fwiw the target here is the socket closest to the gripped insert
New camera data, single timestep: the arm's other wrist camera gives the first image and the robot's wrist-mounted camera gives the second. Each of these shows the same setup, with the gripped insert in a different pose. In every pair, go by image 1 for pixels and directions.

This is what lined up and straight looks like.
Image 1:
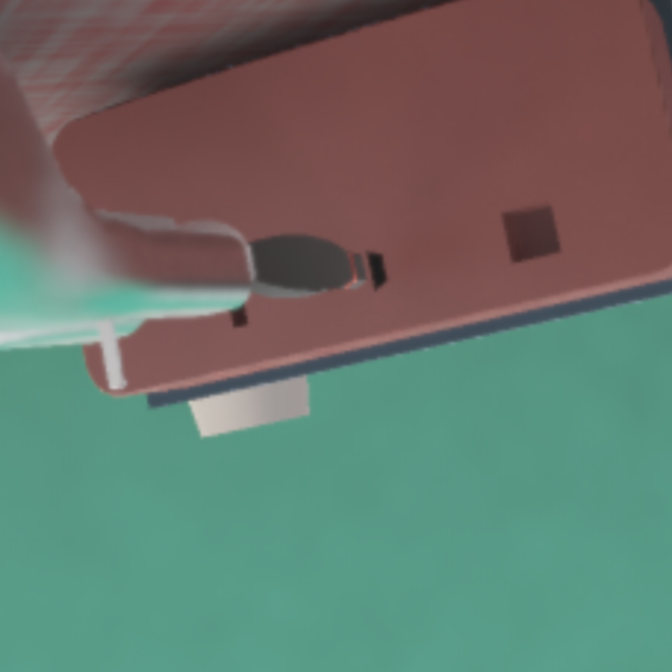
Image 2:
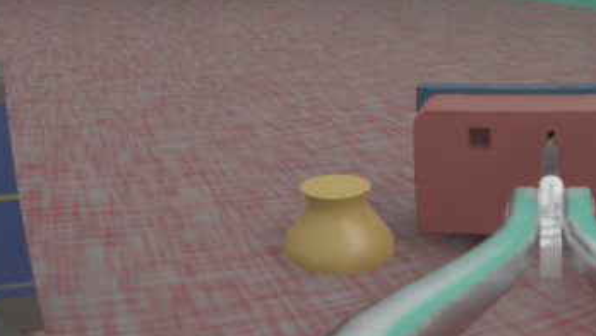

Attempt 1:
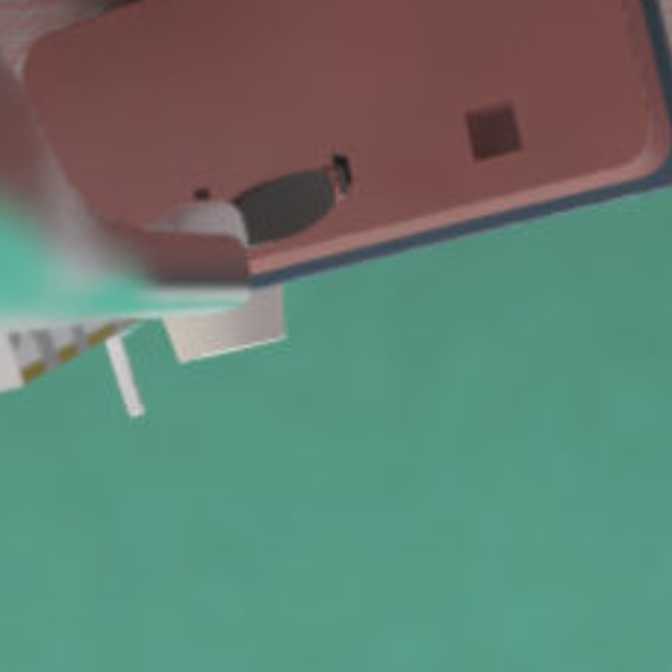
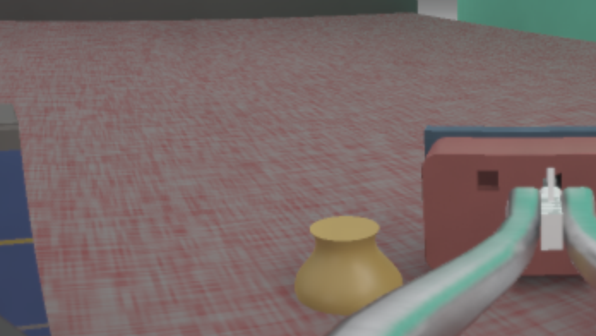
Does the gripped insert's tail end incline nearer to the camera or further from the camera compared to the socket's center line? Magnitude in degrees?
nearer, 3°
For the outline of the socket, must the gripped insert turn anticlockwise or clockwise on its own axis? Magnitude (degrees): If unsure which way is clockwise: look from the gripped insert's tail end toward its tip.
0°
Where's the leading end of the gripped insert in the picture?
(340, 180)
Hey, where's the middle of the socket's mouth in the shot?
(342, 171)
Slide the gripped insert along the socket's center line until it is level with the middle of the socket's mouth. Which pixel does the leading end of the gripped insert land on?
(365, 183)
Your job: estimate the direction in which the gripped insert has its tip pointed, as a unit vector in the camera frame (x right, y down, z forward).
[0.15, -0.23, 0.96]
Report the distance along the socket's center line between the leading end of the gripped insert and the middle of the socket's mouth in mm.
9.1 mm

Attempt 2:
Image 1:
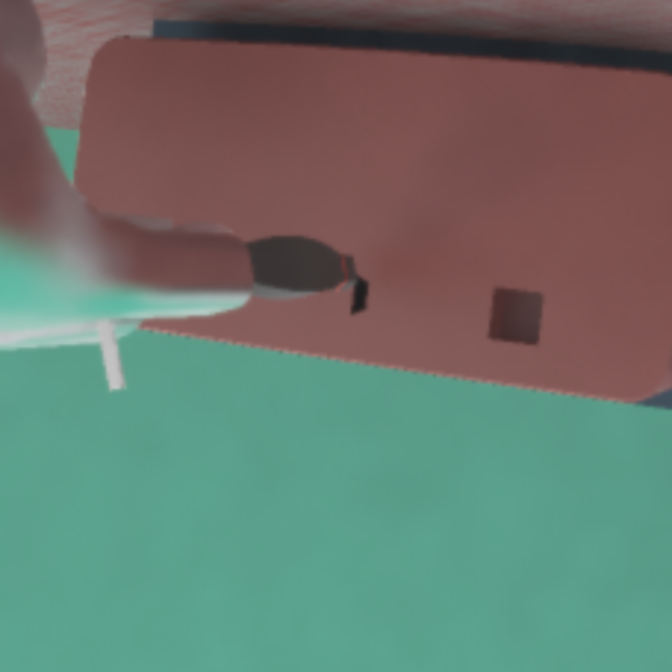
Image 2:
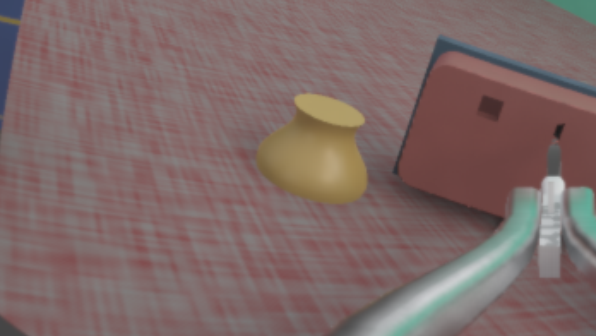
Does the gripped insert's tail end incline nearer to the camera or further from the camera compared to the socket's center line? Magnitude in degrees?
nearer, 3°
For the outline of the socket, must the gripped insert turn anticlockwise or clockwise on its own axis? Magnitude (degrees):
clockwise, 20°
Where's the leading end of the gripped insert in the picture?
(350, 270)
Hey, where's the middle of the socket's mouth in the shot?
(360, 295)
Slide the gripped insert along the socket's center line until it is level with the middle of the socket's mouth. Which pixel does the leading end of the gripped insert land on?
(363, 270)
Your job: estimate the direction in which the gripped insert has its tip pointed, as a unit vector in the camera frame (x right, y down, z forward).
[0.17, -0.01, 0.99]
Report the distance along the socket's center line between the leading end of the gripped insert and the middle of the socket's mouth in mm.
4.6 mm

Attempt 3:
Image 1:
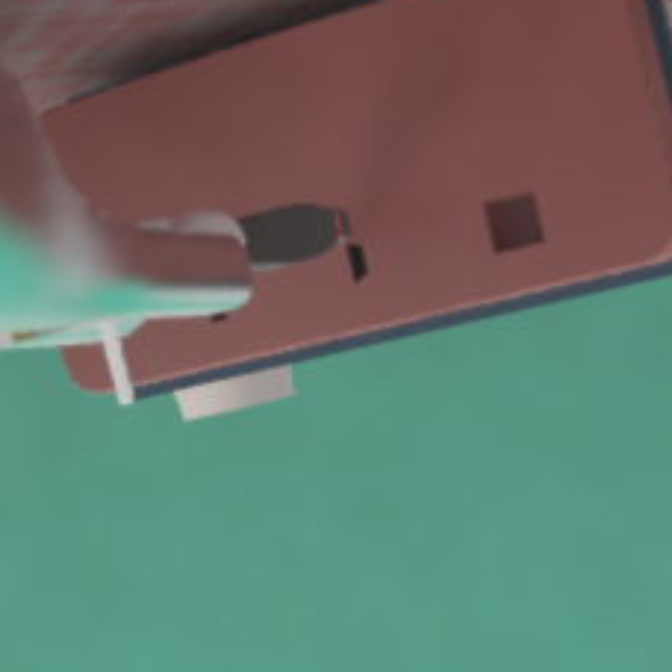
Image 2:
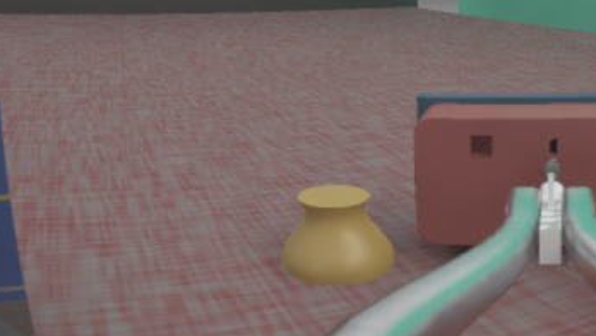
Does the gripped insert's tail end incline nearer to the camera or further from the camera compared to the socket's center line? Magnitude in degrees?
nearer, 1°
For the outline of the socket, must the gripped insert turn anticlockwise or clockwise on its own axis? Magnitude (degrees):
0°
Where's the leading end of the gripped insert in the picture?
(343, 223)
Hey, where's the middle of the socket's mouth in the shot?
(357, 261)
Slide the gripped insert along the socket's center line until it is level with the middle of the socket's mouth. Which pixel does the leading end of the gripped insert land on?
(351, 224)
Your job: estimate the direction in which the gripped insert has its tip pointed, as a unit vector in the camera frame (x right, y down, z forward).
[0.16, -0.13, 0.98]
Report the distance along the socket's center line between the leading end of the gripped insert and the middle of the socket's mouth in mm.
2.8 mm

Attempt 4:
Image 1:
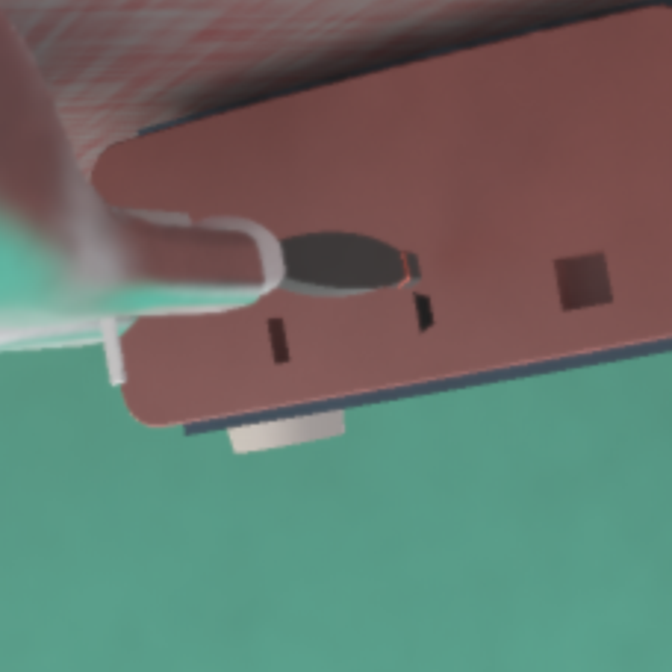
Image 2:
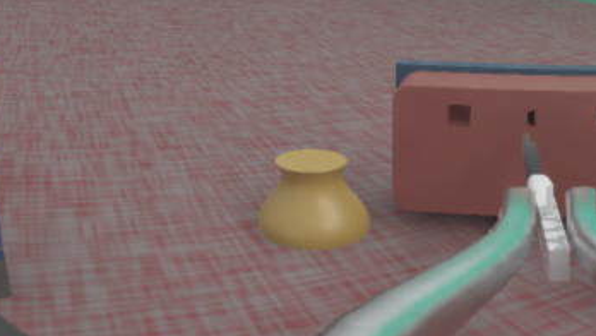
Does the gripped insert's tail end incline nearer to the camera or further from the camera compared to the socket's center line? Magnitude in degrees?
further, 5°
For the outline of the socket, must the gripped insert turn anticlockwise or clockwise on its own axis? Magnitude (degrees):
clockwise, 2°
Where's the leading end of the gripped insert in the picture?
(414, 267)
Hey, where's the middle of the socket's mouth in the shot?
(424, 311)
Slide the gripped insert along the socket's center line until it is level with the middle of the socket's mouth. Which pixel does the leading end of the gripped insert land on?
(428, 268)
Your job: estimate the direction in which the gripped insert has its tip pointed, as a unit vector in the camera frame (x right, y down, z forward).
[0.31, -0.01, 0.95]
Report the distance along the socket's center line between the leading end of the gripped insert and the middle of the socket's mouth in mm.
5.3 mm
